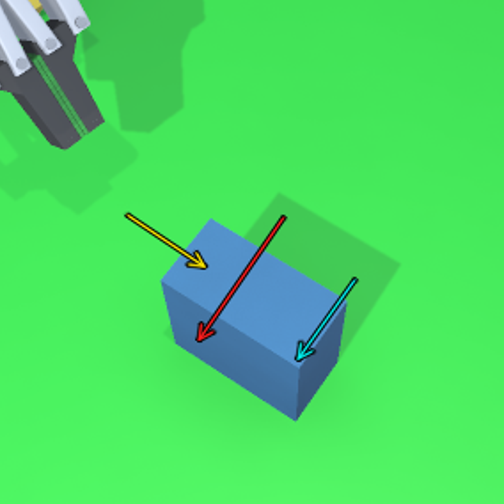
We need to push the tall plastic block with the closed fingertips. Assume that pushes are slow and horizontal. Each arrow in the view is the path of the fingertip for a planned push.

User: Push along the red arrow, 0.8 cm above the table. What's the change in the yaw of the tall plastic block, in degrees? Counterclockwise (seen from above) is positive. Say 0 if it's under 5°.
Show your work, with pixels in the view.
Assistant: The push goes from (283, 217) to (199, 339).
In the view, it goes mostly down.
The center of mass is at (254, 323). Projected to the push's height, it's at (255, 346).
The push's line passes left of the center of mass.
Pushing down, left of the center of mass, turns it counterclockwise.
Answer: 52
